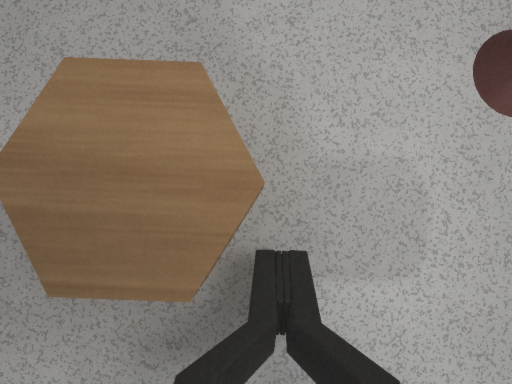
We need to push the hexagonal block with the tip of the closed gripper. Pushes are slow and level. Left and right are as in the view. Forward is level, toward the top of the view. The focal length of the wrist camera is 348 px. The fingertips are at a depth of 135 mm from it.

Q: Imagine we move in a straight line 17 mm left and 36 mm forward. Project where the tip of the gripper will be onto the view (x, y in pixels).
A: (235, 175)

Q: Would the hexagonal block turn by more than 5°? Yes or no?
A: Yes

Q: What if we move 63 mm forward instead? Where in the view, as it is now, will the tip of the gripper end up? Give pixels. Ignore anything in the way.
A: (279, 108)

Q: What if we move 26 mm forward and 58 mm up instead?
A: (296, 196)

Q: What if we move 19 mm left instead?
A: (230, 269)

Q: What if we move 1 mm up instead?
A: (279, 269)

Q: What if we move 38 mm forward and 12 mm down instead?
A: (277, 174)

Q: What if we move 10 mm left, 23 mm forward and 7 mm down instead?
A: (254, 208)
